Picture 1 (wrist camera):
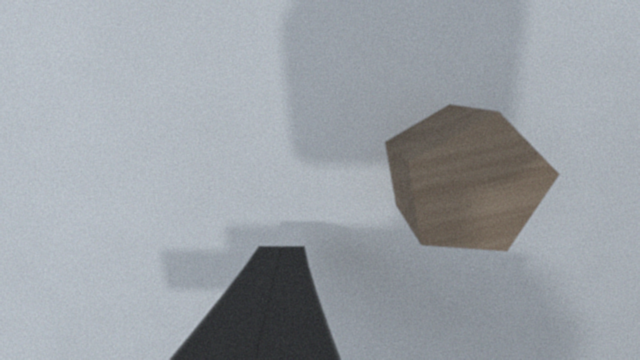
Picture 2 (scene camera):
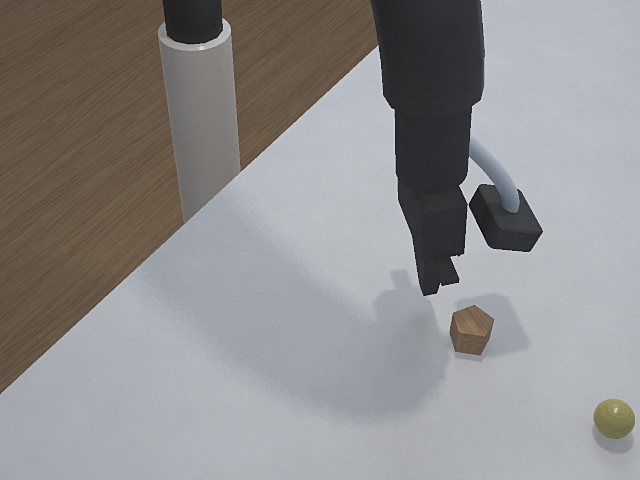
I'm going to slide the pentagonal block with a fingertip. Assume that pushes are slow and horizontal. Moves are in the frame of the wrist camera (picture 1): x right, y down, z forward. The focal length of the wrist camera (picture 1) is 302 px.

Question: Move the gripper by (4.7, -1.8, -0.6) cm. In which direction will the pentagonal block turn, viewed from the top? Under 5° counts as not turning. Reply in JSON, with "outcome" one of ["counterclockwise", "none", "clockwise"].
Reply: {"outcome": "counterclockwise"}

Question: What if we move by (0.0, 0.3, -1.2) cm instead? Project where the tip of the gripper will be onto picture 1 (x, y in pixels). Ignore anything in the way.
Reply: (277, 286)

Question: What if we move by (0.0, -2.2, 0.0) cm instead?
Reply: (283, 186)

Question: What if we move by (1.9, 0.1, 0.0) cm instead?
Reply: (349, 266)

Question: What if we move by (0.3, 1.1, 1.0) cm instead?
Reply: (295, 286)
